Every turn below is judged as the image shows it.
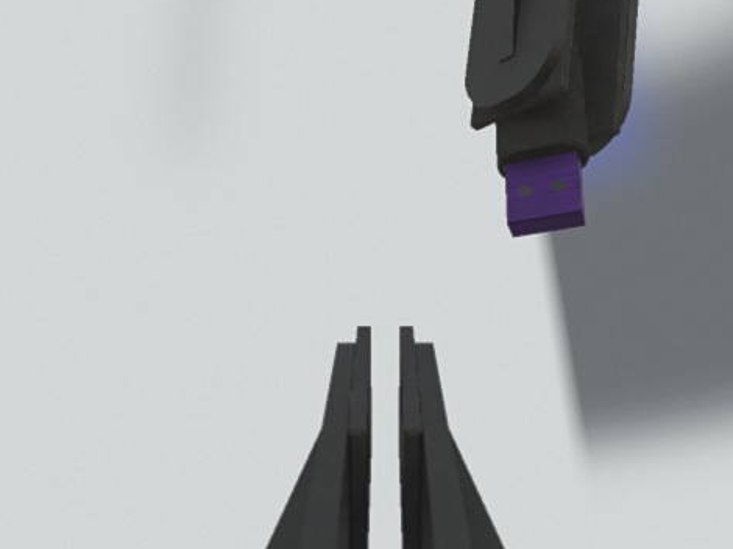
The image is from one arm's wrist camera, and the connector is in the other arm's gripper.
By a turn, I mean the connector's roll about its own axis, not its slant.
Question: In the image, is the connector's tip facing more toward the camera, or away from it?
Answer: toward

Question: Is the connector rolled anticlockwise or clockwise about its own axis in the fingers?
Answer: clockwise
